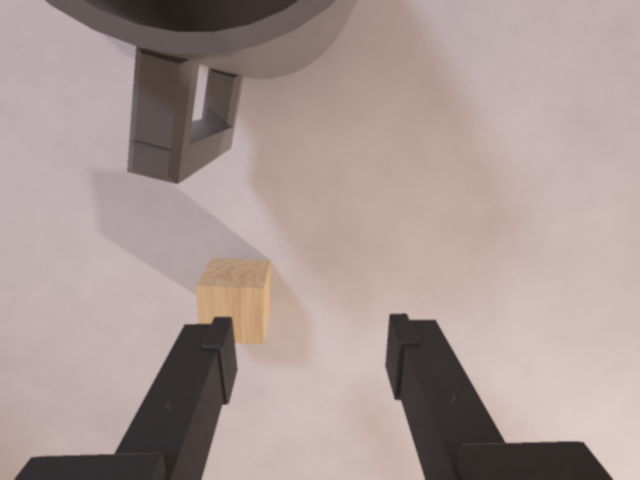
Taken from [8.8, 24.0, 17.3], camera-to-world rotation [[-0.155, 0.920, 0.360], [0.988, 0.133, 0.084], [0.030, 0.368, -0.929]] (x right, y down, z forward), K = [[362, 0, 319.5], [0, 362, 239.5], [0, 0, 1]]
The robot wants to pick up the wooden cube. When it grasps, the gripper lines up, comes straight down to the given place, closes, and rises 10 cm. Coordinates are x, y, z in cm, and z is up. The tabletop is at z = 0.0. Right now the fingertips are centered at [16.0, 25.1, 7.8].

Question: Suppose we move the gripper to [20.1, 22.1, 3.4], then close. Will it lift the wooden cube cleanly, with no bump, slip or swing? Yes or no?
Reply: No

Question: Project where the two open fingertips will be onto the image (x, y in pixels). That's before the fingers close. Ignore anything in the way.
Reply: [180, 350] and [284, 348]

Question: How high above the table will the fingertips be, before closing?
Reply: 3.4 cm

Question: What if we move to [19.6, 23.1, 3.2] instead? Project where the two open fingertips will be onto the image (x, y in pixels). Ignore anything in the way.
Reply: [204, 340] and [307, 338]

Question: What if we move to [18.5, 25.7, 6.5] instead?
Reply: [252, 379] and [379, 376]

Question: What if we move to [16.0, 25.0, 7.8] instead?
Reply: [230, 343] and [381, 340]

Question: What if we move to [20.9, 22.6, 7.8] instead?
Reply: [153, 449] and [287, 445]

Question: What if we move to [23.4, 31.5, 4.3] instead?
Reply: [367, 435] and [463, 432]

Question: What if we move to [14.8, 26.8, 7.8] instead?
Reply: [291, 317] and [446, 314]

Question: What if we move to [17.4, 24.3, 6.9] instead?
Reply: [213, 360] and [350, 357]
